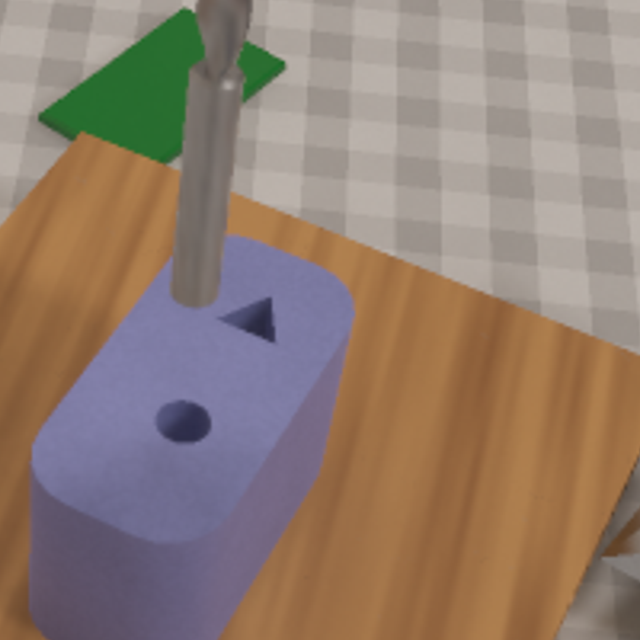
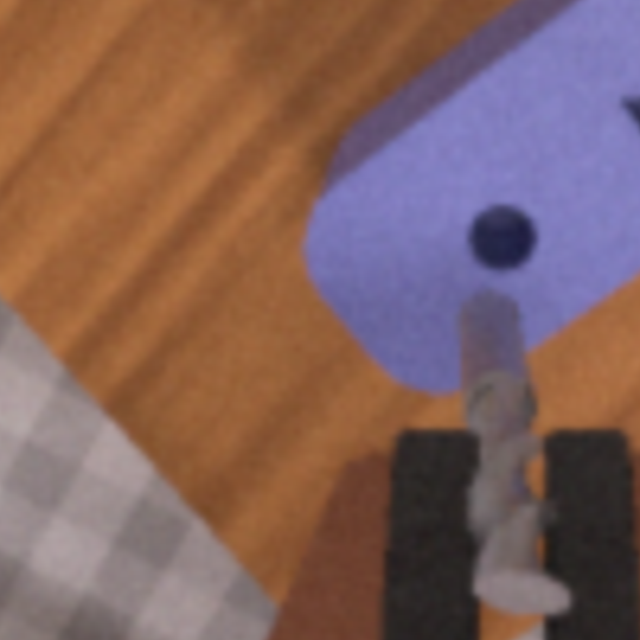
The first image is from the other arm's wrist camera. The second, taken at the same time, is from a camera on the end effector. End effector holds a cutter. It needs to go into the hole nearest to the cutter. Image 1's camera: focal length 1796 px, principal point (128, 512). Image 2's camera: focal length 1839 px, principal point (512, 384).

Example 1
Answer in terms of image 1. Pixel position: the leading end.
(193, 295)

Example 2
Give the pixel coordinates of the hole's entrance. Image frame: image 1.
(183, 421)

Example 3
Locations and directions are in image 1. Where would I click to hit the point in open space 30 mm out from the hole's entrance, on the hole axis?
(207, 220)

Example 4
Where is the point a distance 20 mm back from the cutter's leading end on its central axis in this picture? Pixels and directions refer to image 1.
(211, 129)

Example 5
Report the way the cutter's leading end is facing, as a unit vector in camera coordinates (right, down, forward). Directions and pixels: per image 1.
[-0.05, 0.68, 0.73]

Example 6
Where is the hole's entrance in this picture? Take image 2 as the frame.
(502, 238)

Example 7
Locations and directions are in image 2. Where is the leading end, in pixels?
(489, 318)

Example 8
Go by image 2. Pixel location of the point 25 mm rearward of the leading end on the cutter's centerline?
(499, 404)

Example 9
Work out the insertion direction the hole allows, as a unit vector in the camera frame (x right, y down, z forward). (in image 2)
[0.00, -0.34, 0.94]

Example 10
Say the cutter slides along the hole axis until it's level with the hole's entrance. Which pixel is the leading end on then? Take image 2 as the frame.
(491, 246)

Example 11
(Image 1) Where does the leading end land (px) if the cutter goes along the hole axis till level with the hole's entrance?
(178, 429)

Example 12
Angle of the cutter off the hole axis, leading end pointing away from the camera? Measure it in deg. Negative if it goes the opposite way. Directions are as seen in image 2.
5

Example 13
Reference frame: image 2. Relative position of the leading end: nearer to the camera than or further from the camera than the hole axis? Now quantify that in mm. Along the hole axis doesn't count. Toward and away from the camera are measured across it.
0.8 mm further

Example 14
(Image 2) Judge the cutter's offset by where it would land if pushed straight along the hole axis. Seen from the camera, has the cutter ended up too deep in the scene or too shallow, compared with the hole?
Too deep

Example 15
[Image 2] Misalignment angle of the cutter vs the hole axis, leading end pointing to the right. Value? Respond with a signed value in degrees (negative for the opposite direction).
-2

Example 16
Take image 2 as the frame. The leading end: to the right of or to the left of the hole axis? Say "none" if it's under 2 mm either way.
none

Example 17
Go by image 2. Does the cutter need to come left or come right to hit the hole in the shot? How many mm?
Right, 1.0 mm
